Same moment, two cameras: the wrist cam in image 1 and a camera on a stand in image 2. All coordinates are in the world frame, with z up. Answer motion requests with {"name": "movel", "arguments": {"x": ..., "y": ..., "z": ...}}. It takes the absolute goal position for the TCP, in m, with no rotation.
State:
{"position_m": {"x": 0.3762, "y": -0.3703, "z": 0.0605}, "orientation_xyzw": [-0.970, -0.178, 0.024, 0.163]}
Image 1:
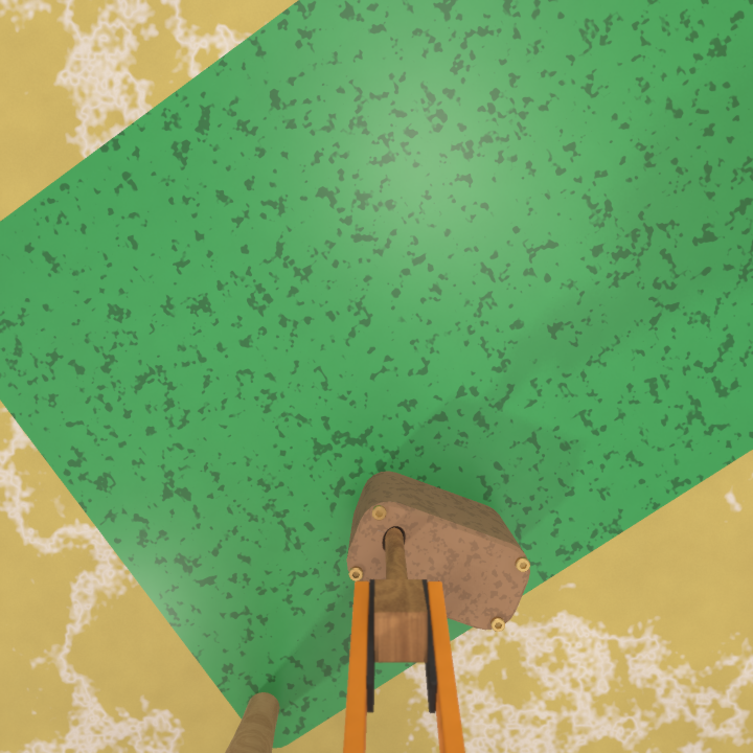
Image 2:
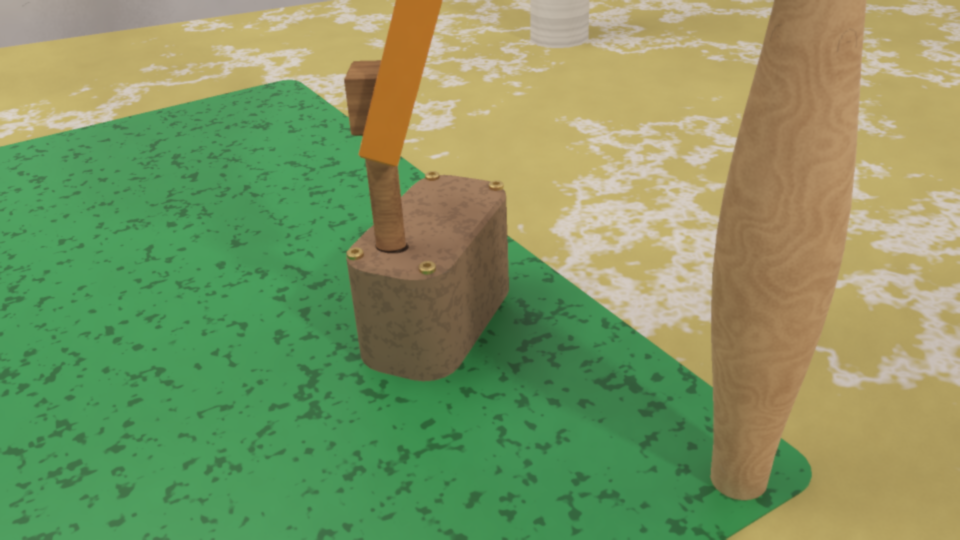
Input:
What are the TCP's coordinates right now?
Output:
{"x": 0.3762, "y": -0.3703, "z": 0.0605}
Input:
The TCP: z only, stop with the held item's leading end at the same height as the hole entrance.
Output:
{"name": "movel", "arguments": {"x": 0.3762, "y": -0.3703, "z": 0.0604}}
